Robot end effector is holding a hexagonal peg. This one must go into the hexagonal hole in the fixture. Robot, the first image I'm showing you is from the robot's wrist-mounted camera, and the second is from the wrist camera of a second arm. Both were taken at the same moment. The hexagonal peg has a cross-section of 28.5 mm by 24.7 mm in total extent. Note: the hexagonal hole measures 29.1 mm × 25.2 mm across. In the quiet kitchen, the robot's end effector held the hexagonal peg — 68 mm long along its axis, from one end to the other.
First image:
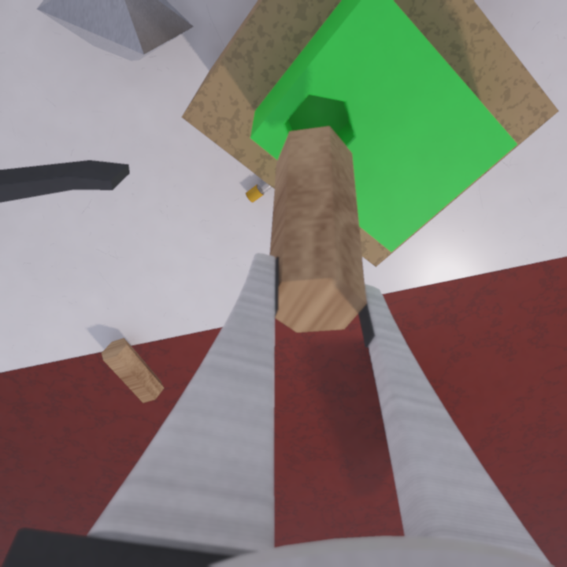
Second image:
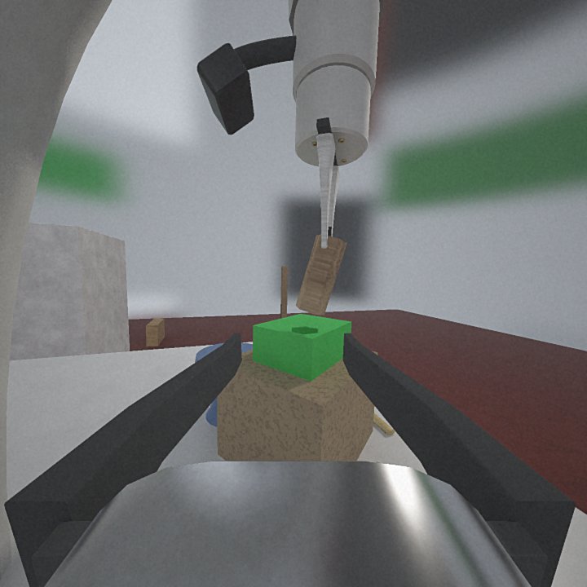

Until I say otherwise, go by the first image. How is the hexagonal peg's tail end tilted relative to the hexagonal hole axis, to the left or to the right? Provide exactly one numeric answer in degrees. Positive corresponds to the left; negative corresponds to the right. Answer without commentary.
5
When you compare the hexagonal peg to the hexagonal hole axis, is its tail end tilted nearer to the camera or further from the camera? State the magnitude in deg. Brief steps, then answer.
If it were straight, the hexagonal peg would be seen about 22° from end-on
It's seen about 36° from end-on
Its tail end leans 36 - 22 = 14° further from the camera, so its leading end points nearer to the camera
So: further, 14°
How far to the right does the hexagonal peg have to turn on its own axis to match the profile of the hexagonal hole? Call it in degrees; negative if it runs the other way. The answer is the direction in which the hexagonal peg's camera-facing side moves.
20
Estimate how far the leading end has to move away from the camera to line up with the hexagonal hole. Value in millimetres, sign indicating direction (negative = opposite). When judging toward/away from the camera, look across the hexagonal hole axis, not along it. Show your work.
The first image: leading end at (313, 158), hexagonal hole at (320, 130)
The second image: leading end at (309, 310), hexagonal hole at (304, 330)
Let g be the gap along the axis, d the offset away from the first image's camera, and s the offset to the right in the first image
s ≈ -4.2 mm
In the first image it looks 9.0 mm out along the axis: 0.32 g + 0.95 d + 0.03 s = 9.0
In the second image it looks 18.3 mm out along the axis: 0.97 g + 0.09 d + 0.24 s = 18.3
Solving: g = 19.6 mm, d = 3.0 mm
So: -3.0
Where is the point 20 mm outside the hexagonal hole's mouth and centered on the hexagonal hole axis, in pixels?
(323, 148)
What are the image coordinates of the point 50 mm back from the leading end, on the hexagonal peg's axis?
(314, 258)
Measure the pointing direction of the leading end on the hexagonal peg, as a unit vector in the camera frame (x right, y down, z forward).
[0.02, -0.78, 0.62]
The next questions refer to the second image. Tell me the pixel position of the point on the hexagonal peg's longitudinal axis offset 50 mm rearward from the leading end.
(325, 258)
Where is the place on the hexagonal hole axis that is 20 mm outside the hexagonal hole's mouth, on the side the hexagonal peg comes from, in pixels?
(305, 309)
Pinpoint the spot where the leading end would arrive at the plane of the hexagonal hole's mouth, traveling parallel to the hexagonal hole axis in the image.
(308, 331)
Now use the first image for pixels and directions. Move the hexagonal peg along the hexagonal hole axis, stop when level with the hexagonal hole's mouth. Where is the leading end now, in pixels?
(311, 139)
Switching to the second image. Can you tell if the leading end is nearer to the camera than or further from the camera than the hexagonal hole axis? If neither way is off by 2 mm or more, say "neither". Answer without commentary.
nearer
